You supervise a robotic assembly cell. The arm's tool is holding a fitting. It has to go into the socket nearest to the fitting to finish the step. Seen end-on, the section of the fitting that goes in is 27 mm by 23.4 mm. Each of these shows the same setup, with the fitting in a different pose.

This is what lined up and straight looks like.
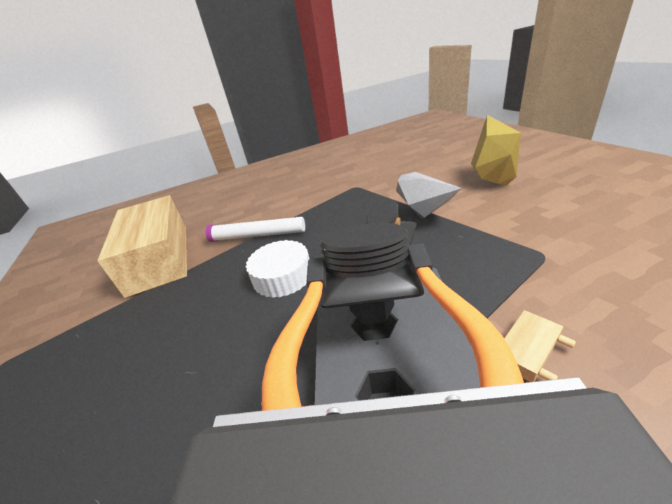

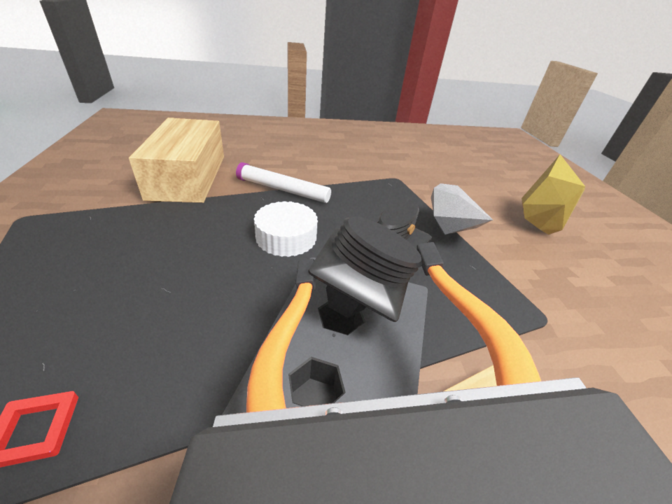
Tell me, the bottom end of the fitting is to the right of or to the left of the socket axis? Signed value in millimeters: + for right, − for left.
0.3

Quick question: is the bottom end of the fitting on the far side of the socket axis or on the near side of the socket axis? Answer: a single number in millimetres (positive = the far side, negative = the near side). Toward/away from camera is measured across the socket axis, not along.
5.0

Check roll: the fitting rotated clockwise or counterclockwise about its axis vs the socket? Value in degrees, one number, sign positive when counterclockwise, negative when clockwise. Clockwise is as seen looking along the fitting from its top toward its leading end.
-3

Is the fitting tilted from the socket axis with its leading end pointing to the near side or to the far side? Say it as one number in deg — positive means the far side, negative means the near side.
3

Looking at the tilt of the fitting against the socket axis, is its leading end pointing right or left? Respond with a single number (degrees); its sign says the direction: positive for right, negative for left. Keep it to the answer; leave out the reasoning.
-17
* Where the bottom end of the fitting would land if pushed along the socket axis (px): (342, 308)

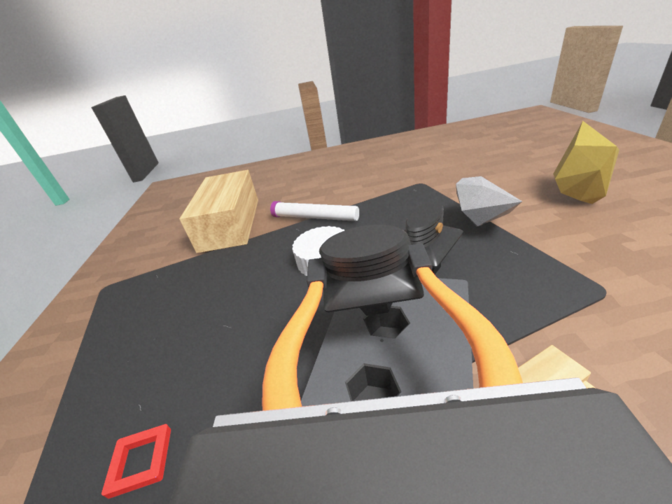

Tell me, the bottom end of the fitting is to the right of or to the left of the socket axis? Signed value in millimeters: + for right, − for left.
-5.4

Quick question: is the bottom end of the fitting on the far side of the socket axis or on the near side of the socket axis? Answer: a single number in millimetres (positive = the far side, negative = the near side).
2.7

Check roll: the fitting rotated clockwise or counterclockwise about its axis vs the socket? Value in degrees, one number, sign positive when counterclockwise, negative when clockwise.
16

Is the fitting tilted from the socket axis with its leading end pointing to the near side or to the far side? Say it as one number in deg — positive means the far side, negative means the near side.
13

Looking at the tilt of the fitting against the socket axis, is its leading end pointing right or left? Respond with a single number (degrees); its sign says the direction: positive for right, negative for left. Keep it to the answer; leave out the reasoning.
3
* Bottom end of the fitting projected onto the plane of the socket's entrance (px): (377, 318)

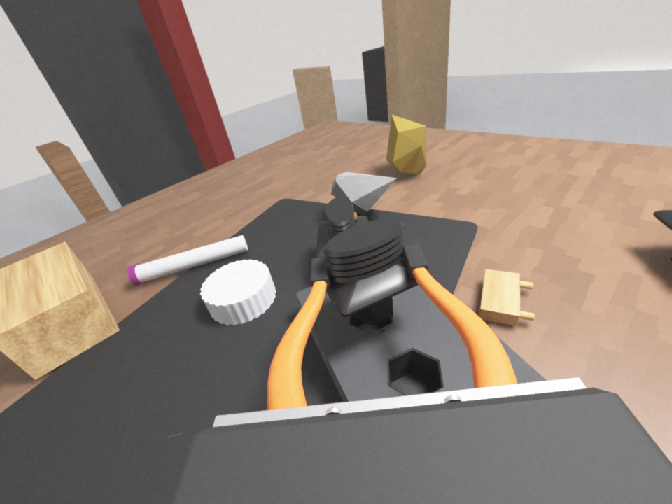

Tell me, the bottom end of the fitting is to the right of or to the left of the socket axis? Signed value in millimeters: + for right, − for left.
2.1

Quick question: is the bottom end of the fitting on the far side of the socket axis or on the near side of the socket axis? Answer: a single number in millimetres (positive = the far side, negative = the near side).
-2.3

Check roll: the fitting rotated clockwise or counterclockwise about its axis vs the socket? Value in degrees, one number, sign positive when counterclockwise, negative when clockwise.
1

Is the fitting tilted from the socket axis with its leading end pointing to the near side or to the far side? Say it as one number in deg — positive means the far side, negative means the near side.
0

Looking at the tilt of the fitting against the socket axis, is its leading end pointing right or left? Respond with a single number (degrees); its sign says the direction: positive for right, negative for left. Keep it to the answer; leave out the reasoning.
0
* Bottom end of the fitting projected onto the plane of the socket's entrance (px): (374, 316)

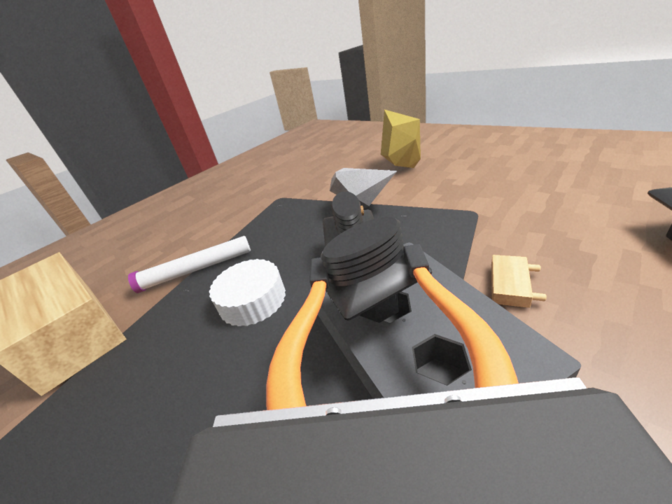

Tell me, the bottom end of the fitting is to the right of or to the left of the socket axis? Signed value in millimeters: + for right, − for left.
-5.8

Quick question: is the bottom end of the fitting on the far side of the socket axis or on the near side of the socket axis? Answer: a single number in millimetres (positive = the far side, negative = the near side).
-4.6

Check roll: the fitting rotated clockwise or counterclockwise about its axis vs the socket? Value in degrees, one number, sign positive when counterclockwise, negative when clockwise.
-2

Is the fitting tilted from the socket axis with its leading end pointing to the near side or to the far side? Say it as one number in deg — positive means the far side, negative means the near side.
3

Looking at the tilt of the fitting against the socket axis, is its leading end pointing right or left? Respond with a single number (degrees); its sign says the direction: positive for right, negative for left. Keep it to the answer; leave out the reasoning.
5
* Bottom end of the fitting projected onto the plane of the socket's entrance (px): (379, 310)

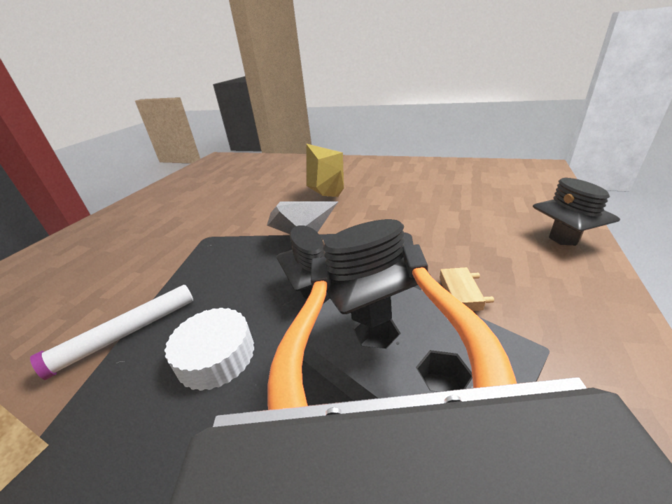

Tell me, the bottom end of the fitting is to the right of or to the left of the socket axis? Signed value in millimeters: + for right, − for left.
-2.4

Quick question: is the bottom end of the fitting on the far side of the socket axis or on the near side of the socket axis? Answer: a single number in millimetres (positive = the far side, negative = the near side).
-3.9

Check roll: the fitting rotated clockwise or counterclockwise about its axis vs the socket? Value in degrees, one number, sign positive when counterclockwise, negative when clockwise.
-23

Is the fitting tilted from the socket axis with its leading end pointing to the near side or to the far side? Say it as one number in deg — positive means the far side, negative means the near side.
-2

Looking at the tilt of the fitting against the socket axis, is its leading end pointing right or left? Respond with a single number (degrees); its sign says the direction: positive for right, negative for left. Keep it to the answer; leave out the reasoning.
3
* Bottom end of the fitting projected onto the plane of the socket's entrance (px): (372, 335)

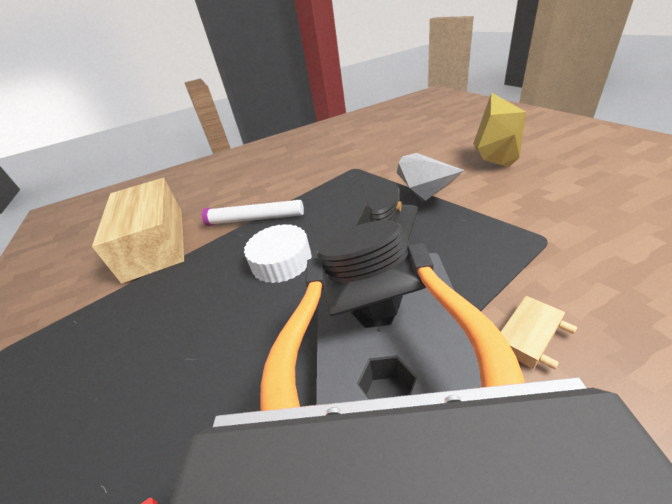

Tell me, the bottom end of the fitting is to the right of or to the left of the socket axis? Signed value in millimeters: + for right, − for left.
4.5

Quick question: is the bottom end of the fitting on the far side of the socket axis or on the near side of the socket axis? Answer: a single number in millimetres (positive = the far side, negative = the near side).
-0.1

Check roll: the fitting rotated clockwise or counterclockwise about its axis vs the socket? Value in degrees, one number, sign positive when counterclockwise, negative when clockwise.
4

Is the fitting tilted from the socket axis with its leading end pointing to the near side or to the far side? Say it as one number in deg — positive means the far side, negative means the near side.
2

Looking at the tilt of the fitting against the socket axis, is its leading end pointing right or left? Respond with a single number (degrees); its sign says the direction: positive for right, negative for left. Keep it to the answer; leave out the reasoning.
10
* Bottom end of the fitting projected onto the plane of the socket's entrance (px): (382, 308)
